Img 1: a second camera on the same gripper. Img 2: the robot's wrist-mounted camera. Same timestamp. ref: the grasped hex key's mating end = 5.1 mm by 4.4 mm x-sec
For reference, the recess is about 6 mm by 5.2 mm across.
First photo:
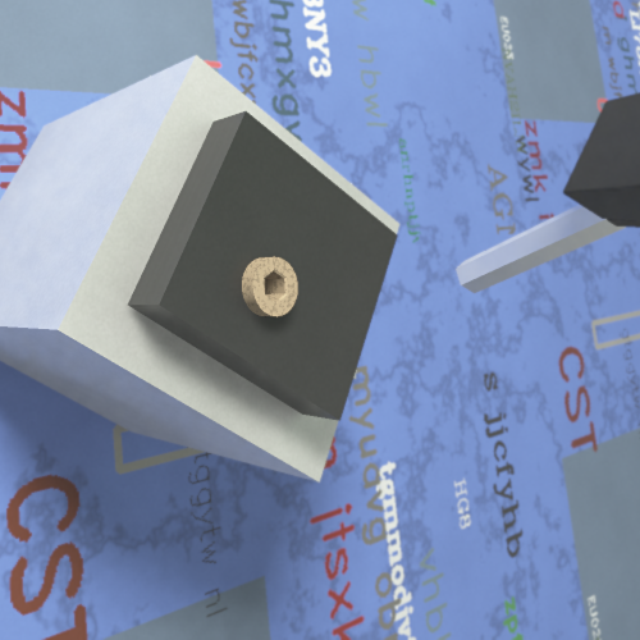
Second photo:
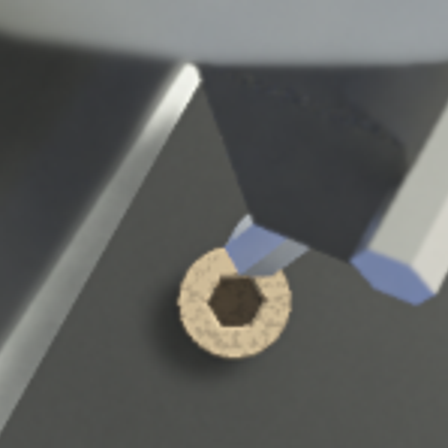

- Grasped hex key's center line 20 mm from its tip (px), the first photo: (575, 228)
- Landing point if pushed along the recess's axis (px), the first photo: (274, 284)
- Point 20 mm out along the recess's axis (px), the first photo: (350, 284)
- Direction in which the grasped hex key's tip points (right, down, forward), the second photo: [-0.43, 0.27, 0.86]
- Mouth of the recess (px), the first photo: (275, 286)
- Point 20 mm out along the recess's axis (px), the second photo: (240, 283)
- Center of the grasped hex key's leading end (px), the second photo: (253, 250)
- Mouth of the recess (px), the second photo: (235, 301)

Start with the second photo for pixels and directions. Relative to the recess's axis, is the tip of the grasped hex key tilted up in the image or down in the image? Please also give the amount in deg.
Down, 9°

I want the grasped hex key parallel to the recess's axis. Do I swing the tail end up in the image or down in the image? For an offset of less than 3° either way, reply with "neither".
Down
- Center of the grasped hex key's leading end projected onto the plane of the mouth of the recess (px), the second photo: (239, 297)
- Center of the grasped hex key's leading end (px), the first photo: (467, 277)
